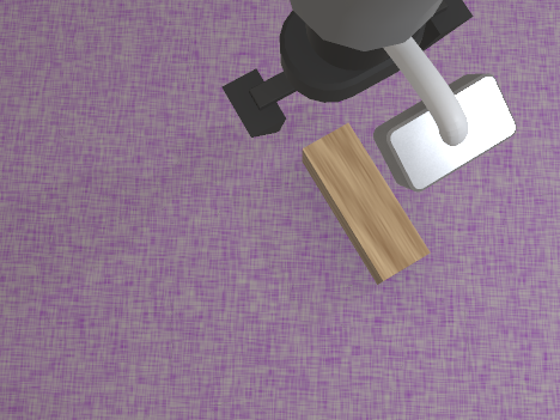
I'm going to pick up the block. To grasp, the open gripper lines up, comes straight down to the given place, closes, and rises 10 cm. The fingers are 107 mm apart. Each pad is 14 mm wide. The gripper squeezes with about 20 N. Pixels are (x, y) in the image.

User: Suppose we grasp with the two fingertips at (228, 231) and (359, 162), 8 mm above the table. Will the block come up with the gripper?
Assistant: No
